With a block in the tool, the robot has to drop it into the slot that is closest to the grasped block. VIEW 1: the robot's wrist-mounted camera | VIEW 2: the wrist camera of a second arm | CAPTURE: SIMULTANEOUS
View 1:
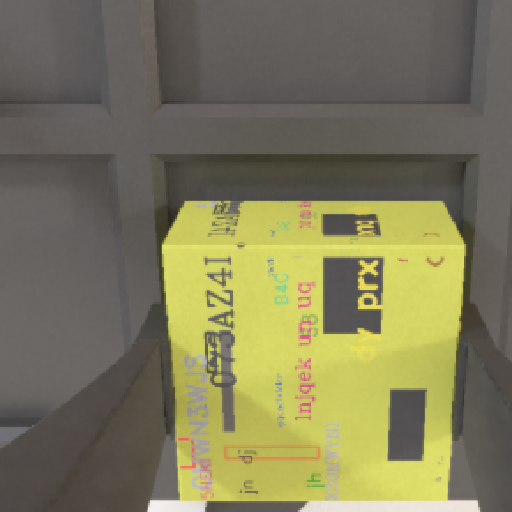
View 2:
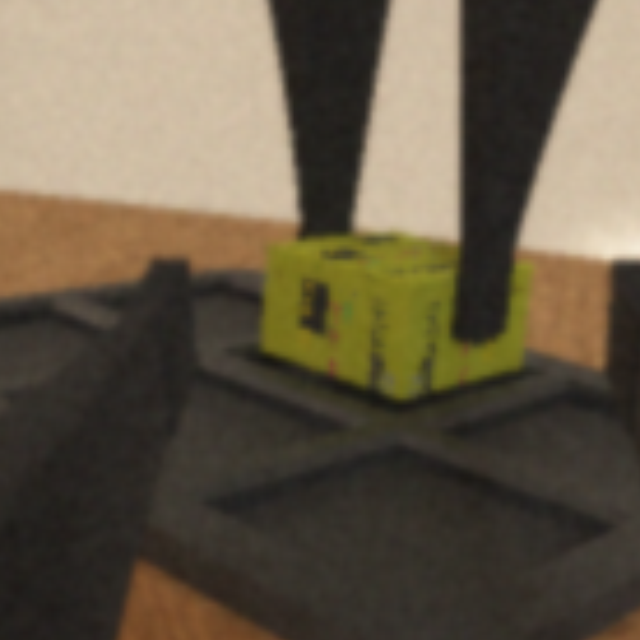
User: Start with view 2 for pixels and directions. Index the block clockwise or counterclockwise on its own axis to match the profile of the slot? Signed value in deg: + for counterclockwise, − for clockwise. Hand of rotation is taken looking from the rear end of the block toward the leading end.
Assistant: 0.0

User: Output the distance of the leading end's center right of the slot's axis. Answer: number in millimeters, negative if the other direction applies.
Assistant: 2

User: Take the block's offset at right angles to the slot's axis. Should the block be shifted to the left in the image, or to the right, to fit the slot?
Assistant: It should be shifted to the left.

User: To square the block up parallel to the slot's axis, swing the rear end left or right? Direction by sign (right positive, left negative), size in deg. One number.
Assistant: 0.0

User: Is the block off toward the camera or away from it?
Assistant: away

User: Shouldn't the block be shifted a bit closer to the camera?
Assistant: Yes
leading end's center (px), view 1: (313, 319)
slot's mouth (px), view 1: (315, 307)
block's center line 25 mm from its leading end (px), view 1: (313, 379)
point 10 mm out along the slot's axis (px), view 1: (315, 328)
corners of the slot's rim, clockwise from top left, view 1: (162, 164), (468, 164), (449, 432), (180, 432)
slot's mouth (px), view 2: (384, 361)
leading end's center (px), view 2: (392, 359)
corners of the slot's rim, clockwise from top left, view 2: (230, 350), (377, 322), (536, 371), (394, 411)
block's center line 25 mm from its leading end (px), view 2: (401, 259)
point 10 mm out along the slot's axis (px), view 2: (388, 321)
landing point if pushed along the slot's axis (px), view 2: (392, 360)
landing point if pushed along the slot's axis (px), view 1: (313, 319)
